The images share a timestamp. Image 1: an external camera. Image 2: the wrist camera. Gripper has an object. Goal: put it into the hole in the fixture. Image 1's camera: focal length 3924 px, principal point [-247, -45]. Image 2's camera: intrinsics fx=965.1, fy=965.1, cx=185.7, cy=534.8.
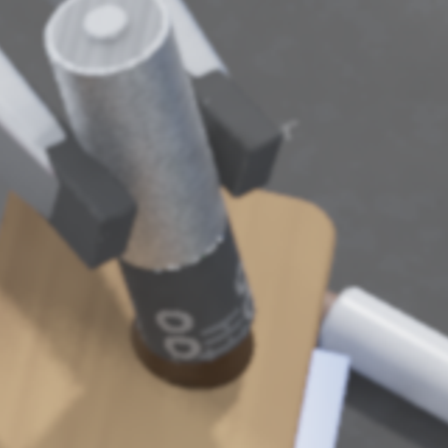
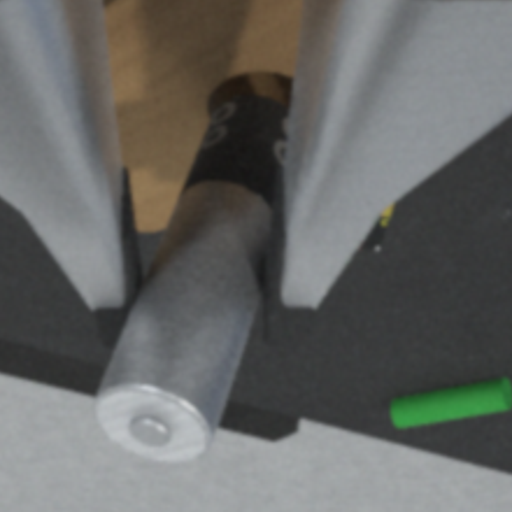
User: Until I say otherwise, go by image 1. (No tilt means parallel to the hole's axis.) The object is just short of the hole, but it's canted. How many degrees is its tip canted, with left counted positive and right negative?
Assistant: -20.0°
